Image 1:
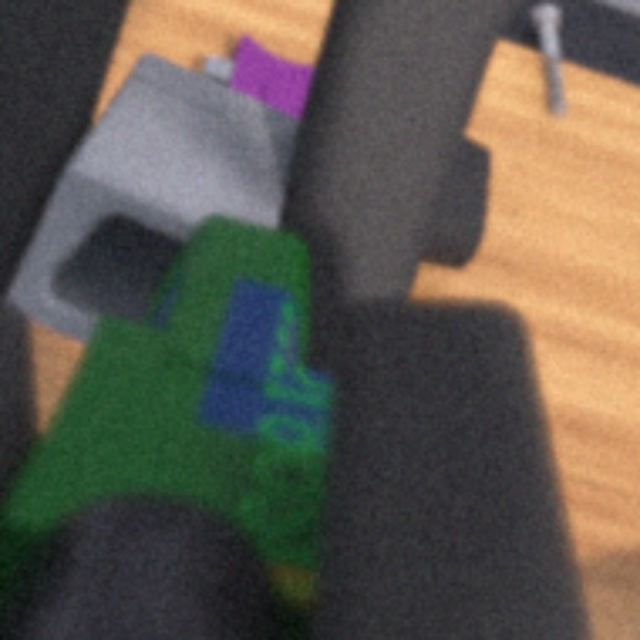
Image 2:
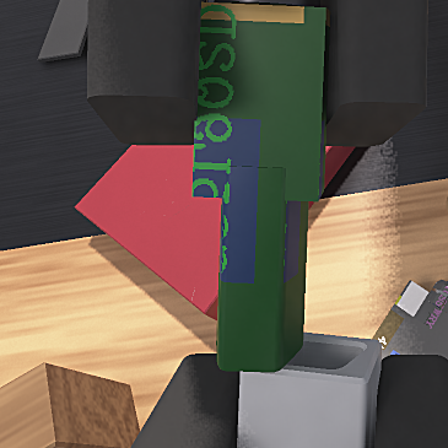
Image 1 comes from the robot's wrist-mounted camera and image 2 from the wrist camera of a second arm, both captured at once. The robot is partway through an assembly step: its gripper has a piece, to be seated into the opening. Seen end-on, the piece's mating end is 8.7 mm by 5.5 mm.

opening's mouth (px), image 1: (136, 281)
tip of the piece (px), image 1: (243, 269)
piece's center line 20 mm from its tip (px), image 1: (196, 442)
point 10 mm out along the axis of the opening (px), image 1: (100, 364)
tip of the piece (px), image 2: (254, 357)
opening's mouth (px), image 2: (315, 351)
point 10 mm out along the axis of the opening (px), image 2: (319, 252)
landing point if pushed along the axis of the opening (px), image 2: (254, 360)
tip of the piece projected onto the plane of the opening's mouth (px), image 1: (244, 268)
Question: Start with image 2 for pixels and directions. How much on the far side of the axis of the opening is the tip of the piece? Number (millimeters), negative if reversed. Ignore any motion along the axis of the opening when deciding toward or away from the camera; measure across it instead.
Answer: -1.4
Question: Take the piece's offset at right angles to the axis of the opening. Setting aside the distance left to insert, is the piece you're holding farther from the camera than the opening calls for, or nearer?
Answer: Nearer
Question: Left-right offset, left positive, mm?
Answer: 5.8 mm
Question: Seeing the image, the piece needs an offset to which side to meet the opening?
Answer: The right
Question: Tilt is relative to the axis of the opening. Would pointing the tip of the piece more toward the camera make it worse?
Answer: No
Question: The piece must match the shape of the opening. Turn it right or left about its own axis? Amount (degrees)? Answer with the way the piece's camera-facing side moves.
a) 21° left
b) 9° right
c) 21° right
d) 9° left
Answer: d
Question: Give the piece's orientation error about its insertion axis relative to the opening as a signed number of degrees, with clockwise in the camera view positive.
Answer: -9°
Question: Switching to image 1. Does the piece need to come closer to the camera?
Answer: No.
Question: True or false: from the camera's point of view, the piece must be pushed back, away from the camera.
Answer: True
